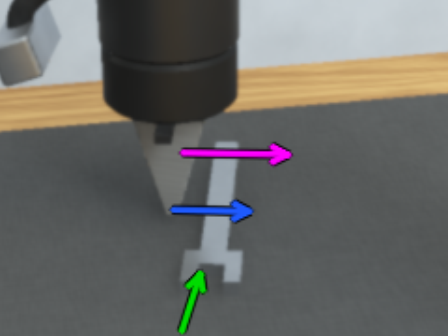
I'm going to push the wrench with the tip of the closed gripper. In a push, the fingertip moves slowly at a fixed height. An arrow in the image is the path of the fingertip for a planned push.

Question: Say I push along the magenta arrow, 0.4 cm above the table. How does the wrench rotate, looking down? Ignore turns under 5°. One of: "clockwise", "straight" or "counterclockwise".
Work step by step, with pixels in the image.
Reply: The push goes from (183, 152) to (287, 154).
In the image, it goes mostly right.
The center of mass is at (218, 217).
The push's line passes above the center of mass.
Pushing right, above the center of mass, turns it clockwise.
Answer: clockwise
